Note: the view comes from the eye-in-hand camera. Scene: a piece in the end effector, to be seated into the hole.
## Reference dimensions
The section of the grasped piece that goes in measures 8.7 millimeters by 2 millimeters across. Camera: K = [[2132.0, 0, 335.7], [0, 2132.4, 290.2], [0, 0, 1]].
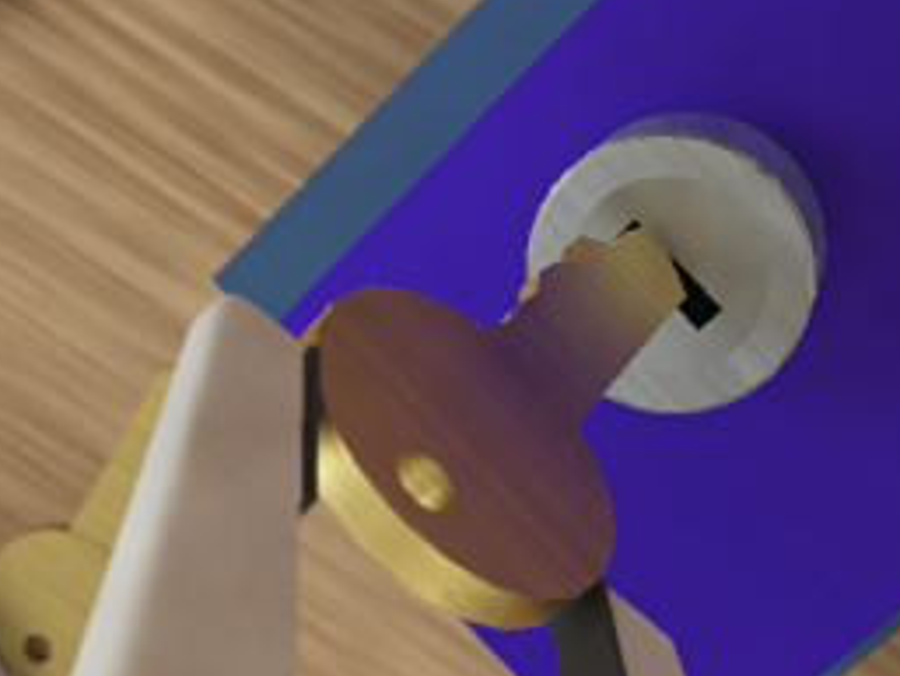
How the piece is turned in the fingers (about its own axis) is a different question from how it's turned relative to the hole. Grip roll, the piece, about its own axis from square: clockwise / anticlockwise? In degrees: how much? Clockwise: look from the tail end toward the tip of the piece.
anticlockwise, 4°
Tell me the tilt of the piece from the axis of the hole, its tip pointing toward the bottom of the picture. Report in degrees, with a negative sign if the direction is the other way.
-8
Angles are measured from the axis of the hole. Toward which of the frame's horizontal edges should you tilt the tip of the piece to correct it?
Toward the bottom edge
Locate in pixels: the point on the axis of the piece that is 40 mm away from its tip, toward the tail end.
(445, 459)
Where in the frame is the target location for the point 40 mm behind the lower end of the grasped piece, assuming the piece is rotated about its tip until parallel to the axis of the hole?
(543, 376)
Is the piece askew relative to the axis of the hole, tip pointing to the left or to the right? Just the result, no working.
right
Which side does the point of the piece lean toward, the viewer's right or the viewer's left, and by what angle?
The viewer's right, 8°
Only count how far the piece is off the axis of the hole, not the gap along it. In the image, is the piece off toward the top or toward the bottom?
Top
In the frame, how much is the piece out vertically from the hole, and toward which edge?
2.1 mm, toward the top edge
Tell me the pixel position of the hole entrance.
(667, 275)
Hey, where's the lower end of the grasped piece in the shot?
(646, 248)
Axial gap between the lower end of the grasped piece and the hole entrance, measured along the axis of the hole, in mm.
Hard to tell when looking along the axis: about 0 to 11 mm. A look from the side would help.
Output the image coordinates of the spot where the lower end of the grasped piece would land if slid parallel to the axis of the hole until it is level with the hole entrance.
(647, 246)
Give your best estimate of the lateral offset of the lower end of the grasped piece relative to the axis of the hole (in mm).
2.5 mm
